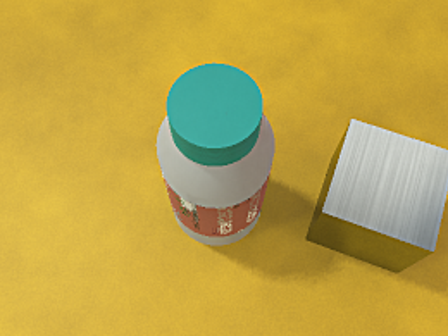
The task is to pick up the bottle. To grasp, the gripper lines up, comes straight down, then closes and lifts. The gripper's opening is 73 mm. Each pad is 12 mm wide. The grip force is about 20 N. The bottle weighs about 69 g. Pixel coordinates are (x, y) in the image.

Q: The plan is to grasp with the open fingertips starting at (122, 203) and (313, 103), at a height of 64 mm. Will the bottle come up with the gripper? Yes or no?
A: Yes
